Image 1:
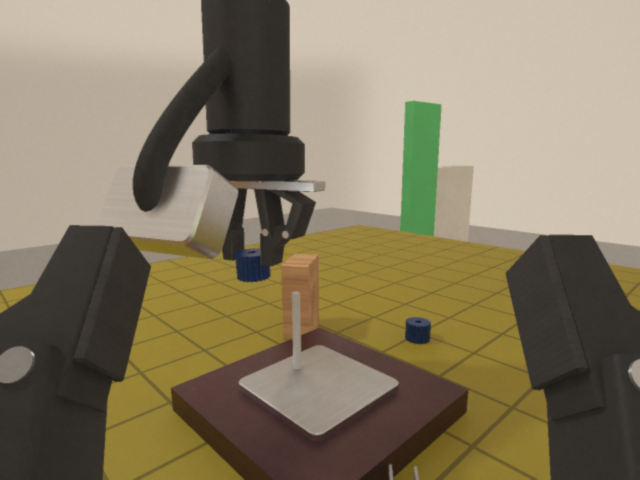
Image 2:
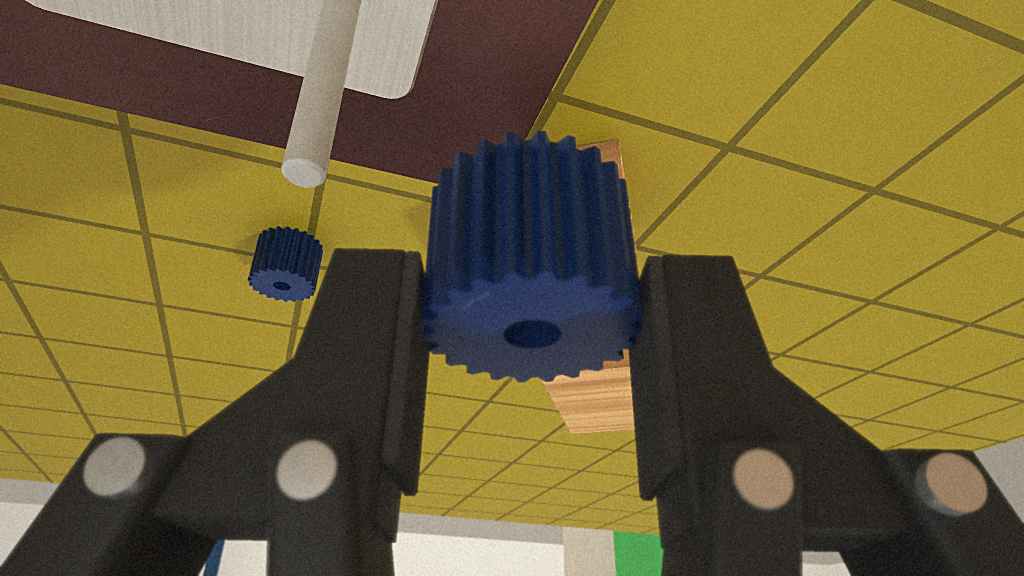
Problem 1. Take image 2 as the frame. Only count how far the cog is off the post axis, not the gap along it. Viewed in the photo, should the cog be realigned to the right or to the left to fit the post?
Left
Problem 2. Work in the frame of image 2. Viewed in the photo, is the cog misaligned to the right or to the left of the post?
Right
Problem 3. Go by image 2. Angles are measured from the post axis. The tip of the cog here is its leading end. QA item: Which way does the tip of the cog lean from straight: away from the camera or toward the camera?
The tip leans 3° away from the camera.
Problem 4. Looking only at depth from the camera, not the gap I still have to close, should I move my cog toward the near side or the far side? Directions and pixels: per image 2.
Toward the far side.
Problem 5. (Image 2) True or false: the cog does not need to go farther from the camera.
False
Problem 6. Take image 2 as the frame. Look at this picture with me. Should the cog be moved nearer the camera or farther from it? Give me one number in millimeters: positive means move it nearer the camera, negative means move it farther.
-11.5 mm
